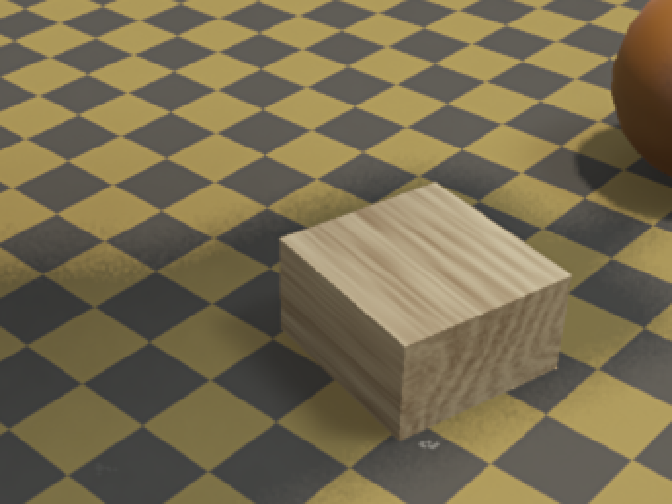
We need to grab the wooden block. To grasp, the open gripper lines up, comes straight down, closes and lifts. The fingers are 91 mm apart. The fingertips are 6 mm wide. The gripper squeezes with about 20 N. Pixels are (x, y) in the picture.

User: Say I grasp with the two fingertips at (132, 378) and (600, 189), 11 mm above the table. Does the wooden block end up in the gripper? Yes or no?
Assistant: Yes
